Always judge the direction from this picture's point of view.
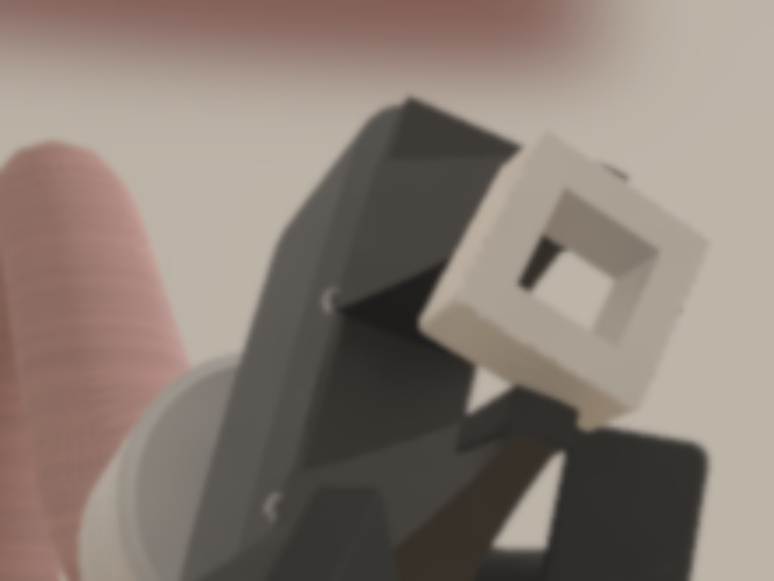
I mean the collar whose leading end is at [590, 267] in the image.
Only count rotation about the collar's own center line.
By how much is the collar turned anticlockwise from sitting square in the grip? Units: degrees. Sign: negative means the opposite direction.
-11.5
